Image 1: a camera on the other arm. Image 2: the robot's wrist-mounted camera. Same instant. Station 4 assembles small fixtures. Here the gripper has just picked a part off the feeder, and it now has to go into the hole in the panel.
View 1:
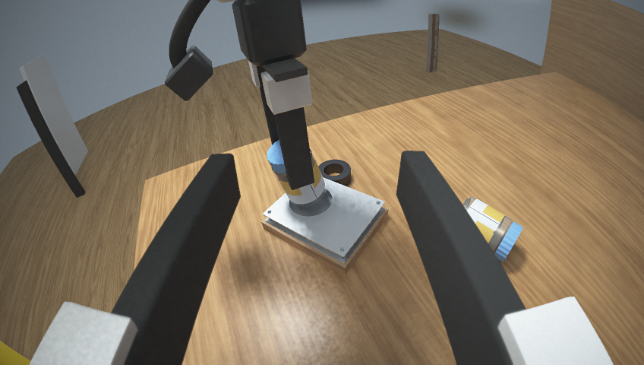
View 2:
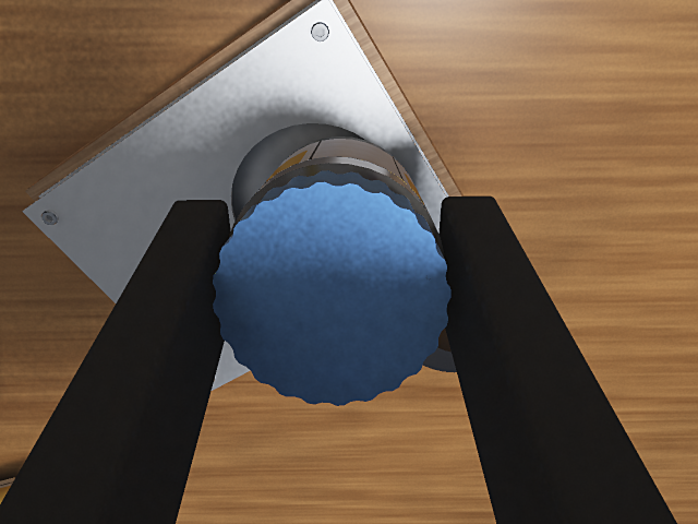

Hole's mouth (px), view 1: (310, 200)
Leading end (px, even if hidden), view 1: (308, 192)
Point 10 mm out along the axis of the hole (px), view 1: (309, 193)
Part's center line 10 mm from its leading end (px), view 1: (305, 187)
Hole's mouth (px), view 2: (315, 205)
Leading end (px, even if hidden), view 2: (341, 214)
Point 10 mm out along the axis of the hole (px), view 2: (314, 221)
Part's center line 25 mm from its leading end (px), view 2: (338, 237)
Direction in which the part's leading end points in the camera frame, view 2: [0.02, -0.30, 0.95]
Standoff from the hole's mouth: 4.4 mm
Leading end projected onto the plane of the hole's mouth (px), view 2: (341, 207)
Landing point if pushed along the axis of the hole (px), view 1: (308, 195)
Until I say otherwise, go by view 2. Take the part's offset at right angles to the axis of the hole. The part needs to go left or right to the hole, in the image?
Left
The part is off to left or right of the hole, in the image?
Right
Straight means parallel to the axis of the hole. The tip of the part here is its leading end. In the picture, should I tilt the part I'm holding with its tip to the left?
Yes
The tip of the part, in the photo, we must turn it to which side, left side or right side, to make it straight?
left
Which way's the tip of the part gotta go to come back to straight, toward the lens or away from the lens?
Toward
